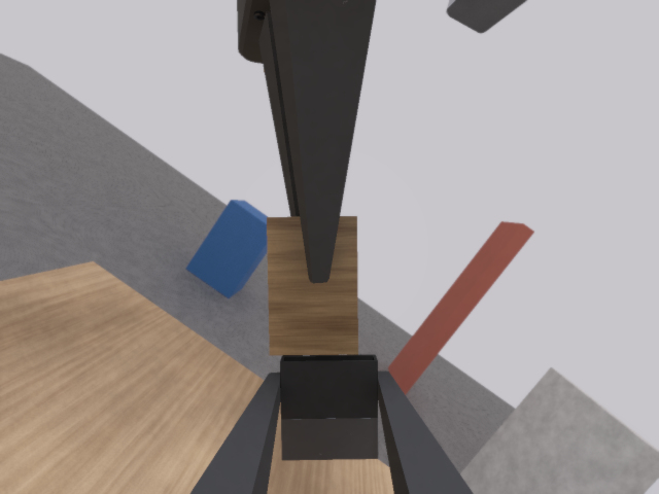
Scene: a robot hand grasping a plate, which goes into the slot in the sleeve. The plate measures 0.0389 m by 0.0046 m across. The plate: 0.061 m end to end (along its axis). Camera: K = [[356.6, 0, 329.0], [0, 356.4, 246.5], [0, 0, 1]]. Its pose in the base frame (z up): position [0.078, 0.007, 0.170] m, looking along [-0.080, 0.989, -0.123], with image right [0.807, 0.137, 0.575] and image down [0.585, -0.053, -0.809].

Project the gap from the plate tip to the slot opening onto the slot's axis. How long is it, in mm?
2.4 mm

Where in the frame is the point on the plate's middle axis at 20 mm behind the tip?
(313, 308)

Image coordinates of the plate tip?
(314, 353)

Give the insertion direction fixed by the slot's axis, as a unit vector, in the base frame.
[0.59, 0.00, -0.81]

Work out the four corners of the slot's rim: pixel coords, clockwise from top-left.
(284, 356), (372, 355), (374, 360), (283, 361)

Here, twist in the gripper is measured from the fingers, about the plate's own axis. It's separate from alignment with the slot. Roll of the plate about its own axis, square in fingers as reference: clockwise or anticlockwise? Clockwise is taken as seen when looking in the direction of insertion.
Clockwise

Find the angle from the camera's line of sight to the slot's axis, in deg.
70

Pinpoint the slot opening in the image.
(328, 358)

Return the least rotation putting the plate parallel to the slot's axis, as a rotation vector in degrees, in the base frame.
[0, 0, 0]

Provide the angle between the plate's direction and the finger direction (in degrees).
0

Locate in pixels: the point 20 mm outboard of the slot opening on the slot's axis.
(328, 313)

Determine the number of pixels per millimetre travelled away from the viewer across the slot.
0.8

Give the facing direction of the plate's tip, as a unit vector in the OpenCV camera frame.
[0.01, 1.00, 0.05]

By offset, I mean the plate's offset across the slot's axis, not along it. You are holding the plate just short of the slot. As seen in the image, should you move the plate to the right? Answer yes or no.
Yes

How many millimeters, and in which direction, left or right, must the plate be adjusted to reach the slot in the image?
6.5 mm, right

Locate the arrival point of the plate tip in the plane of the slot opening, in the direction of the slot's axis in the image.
(314, 358)

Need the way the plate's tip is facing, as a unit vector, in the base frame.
[0.59, 0.00, -0.81]
